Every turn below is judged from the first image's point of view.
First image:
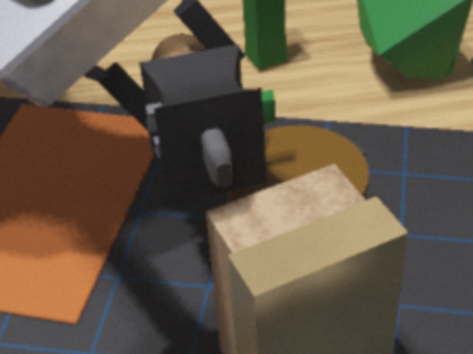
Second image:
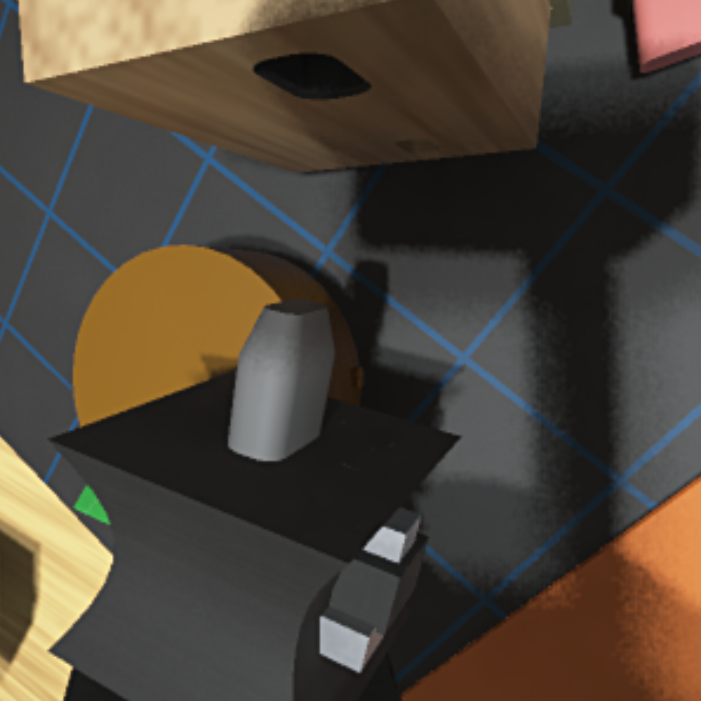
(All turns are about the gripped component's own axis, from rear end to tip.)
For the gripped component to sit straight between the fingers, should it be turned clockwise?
No
